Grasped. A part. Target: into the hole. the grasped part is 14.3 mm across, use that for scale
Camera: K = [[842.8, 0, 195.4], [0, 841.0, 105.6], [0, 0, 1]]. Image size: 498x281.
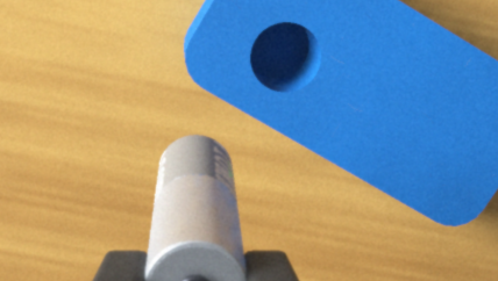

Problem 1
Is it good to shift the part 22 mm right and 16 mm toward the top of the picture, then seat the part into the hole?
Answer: Not yet. Tilt the part's back end 2.3 degrees toward the top of the picture, pivoting on its tip. Then make that move, and slide it straight in.
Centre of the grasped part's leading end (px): [195, 169]
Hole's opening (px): [285, 57]
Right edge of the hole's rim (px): [321, 57]
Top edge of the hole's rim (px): [286, 22]
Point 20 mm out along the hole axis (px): [298, 73]
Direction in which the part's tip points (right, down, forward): [0.00, -0.26, 0.97]
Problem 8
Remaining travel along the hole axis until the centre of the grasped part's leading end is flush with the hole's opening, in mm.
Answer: Hard to tell from nearly end-on: about 20 to 41 mm. A look from the side would settle it.
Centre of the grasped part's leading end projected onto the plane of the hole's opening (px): [191, 126]
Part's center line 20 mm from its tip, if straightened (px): [199, 203]
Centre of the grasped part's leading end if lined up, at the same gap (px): [309, 86]
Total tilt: 2.9 degrees
